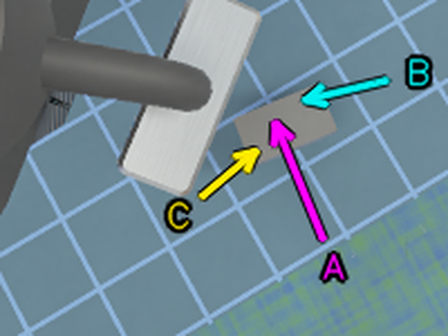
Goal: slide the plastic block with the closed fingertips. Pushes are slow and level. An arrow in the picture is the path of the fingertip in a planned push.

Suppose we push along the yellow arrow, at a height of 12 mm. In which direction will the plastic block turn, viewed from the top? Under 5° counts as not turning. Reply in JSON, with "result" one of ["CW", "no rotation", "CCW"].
{"result": "no rotation"}
